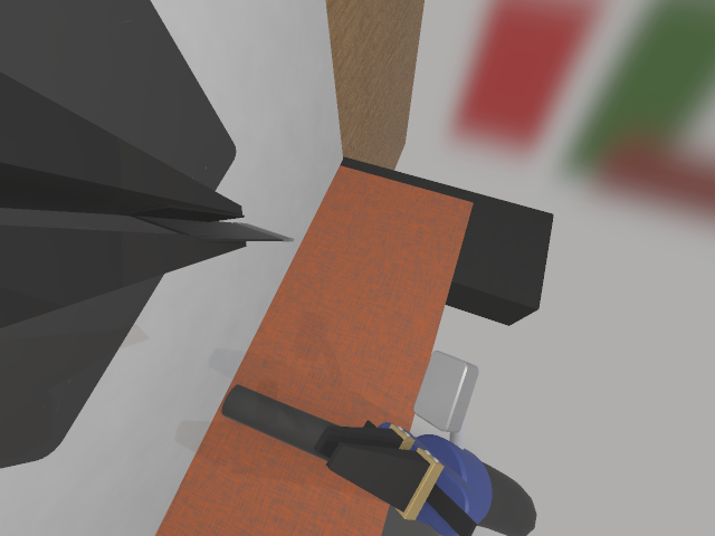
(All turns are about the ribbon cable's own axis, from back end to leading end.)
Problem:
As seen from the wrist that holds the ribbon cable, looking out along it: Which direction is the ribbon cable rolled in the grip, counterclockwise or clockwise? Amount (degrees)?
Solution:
Clockwise, 23°
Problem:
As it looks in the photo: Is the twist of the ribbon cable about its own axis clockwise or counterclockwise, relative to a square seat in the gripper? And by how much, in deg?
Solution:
Clockwise, 23°
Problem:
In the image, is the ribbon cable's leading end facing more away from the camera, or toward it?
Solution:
Away
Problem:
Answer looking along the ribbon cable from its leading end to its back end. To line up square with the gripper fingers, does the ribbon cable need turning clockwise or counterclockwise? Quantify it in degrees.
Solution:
Clockwise, 23°
